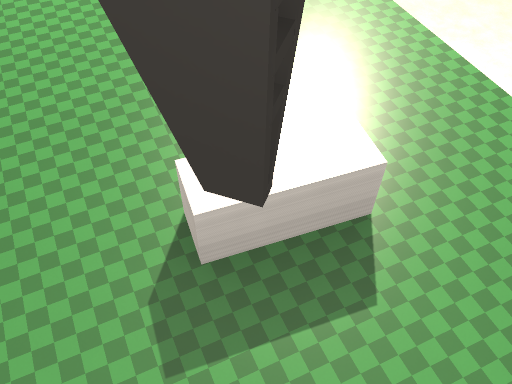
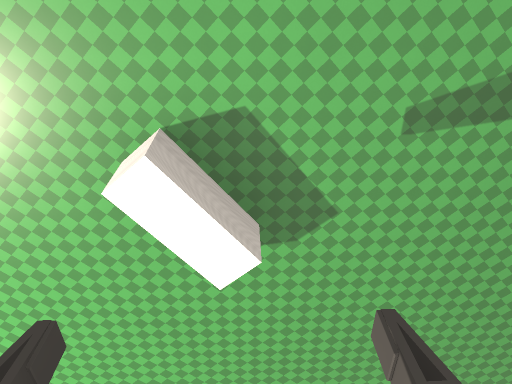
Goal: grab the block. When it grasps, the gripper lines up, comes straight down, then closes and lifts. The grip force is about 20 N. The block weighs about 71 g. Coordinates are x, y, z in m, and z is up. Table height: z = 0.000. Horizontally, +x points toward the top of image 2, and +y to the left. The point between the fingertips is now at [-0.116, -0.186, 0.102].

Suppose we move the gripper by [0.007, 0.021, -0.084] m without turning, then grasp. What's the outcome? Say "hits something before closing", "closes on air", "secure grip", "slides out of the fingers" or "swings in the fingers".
secure grip

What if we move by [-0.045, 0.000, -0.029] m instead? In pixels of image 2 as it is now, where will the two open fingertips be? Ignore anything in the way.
[116, 348] and [336, 341]

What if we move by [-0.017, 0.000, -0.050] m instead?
[119, 266] and [333, 259]
